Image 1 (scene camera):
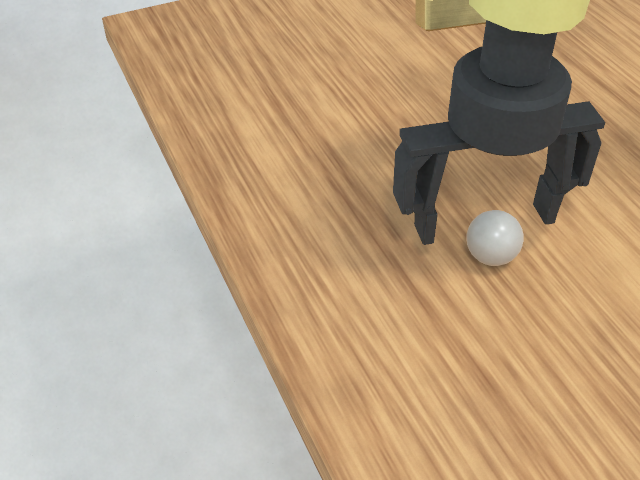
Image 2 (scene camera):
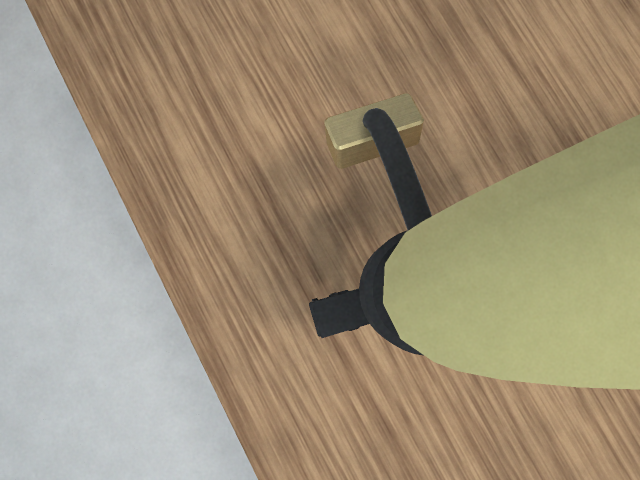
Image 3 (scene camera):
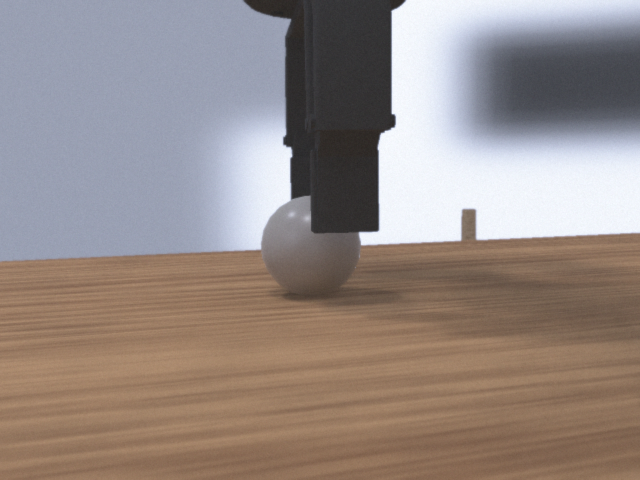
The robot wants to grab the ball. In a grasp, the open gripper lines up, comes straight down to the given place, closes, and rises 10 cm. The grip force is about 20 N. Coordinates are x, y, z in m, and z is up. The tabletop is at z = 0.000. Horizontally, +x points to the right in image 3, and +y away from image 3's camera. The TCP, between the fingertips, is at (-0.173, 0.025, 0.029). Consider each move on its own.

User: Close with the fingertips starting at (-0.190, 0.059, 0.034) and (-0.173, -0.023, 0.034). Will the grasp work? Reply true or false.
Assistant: false

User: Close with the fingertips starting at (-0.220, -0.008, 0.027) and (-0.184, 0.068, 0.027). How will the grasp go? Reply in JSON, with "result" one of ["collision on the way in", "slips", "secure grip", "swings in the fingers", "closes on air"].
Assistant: {"result": "slips"}

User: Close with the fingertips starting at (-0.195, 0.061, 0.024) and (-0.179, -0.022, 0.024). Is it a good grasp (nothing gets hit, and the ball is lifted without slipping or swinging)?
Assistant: Yes
